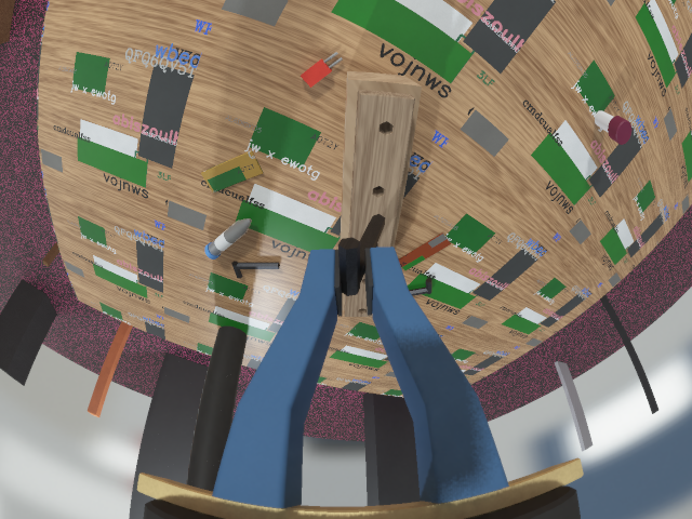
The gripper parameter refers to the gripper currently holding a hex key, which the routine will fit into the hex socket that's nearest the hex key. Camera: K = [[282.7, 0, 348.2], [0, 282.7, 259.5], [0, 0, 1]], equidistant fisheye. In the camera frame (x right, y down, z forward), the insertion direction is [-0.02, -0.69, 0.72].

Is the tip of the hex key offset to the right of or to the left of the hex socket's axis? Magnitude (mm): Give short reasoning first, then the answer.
Tip at (378, 219), hex socket at (378, 191)
Gap along the axis ≈ 30.9 mm
Pushed straight in, it lands at (373, 188)
Its miss has a component of 4.5 px to the left
Scale that way ≈ 1.72 px/mm
Offset = 4.5 / 1.72 = 2.6 mm
Answer: Left, 2.6 mm
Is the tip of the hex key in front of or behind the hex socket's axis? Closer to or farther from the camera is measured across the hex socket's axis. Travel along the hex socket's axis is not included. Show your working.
Tip at (378, 219), hex socket at (378, 191)
Gap along the axis ≈ 30.9 mm
Pushed straight in, it lands at (373, 188)
Its miss has a component of 4.0 px toward the viewer
Scale that way ≈ 1.48 px/mm
Offset = 4.0 / 1.48 = 2.7 mm
Answer: In front
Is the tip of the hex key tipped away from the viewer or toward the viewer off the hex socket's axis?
Away
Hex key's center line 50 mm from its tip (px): (348, 286)
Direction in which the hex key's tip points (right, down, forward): [0.30, -0.58, 0.76]
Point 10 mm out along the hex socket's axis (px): (380, 200)
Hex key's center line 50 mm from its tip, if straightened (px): (391, 301)
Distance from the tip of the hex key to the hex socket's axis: 3.8 mm
